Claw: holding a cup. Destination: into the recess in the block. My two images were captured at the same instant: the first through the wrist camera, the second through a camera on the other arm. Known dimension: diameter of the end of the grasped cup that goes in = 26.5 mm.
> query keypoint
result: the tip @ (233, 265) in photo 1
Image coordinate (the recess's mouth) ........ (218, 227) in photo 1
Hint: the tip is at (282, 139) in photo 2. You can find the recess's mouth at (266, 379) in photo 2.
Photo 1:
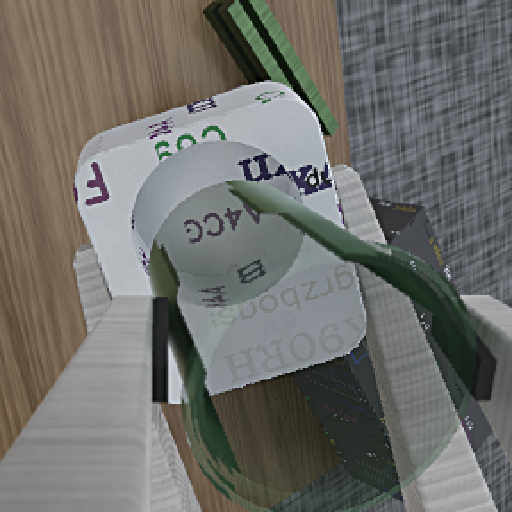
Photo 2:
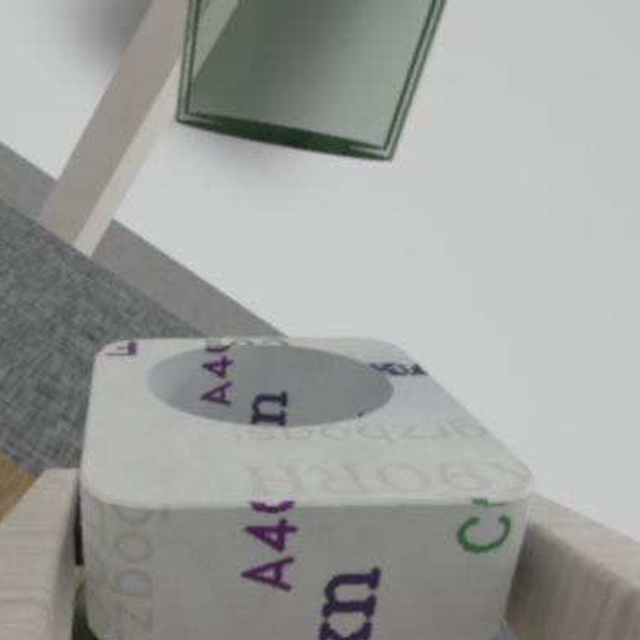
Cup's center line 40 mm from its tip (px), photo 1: (333, 388)
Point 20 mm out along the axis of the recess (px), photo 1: (230, 265)
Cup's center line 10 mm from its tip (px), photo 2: (303, 44)
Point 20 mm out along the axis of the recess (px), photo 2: (277, 223)
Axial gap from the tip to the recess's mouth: 29.1 mm
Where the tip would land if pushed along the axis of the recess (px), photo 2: (266, 370)
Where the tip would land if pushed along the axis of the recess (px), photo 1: (216, 208)
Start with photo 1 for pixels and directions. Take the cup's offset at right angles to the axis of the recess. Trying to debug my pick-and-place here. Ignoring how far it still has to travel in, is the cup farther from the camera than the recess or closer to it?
Closer
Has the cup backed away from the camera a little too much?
No
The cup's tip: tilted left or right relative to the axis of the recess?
Left
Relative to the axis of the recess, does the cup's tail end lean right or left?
Right
